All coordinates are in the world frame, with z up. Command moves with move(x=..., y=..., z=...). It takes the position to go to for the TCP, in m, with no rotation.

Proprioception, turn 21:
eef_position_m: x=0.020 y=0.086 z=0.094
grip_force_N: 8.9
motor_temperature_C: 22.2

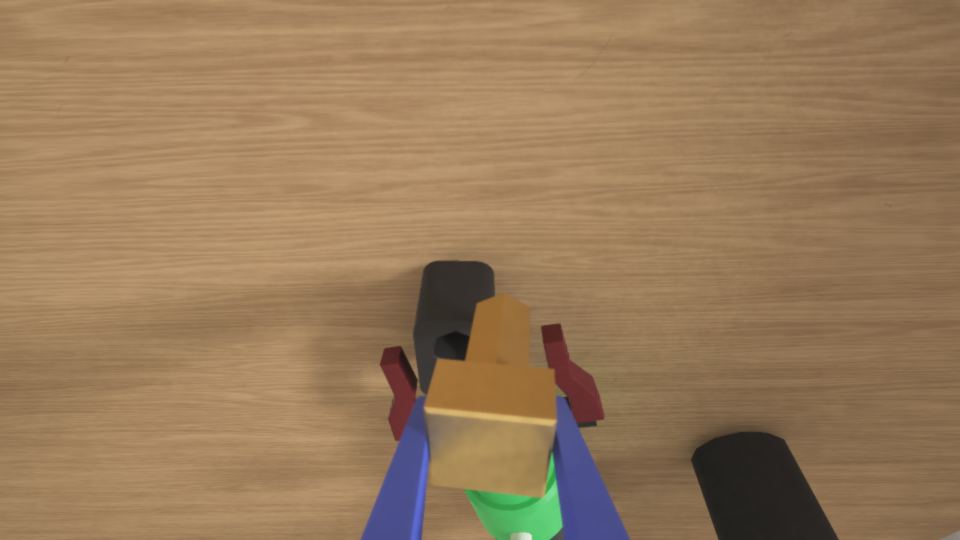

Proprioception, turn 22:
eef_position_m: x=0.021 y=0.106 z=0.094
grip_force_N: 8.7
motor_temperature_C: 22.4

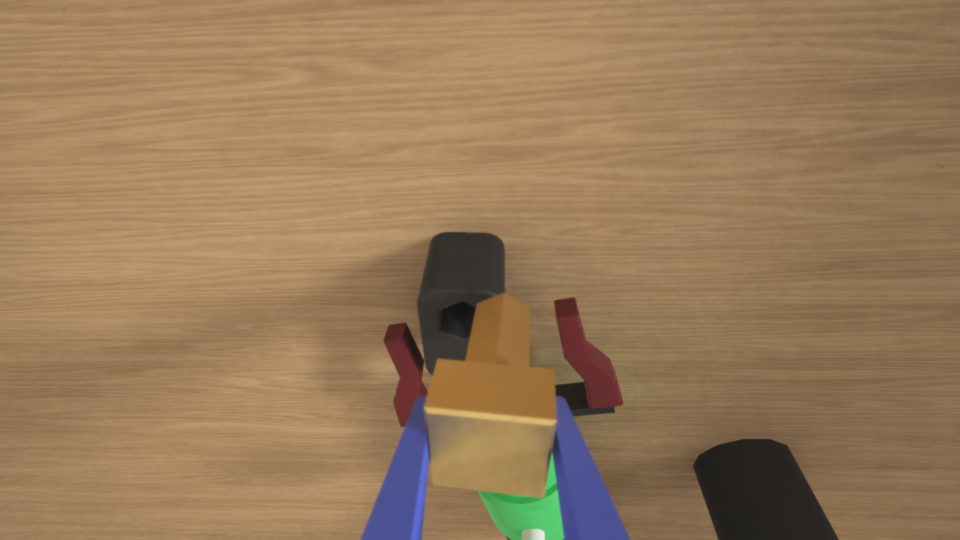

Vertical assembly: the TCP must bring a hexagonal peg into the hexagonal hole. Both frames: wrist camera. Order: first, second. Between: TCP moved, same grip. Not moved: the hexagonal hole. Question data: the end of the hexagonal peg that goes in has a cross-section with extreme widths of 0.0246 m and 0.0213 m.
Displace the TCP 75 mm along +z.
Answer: move(x=0.021, y=0.106, z=0.169)
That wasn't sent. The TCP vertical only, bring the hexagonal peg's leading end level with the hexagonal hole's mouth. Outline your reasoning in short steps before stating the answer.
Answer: Now at x=0.021 y=0.106 z=0.094
Move by x=0.000 y=0.000 z=-0.009
x: 0.021 + 0.000 = 0.021
y: 0.106 + 0.000 = 0.106
z: 0.094 - 0.009 = 0.085
Final answer: move(x=0.021, y=0.106, z=0.085)
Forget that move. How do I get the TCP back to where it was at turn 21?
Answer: move(x=0.020, y=0.086, z=0.094)
